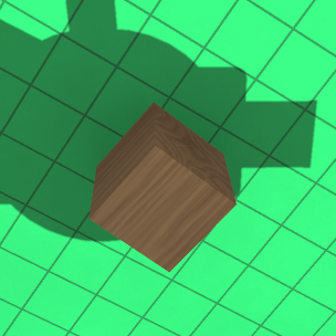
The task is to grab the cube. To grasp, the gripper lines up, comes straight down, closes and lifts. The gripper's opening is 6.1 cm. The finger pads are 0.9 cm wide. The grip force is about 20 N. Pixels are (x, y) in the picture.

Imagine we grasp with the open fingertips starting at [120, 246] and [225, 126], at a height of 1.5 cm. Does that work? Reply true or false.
true
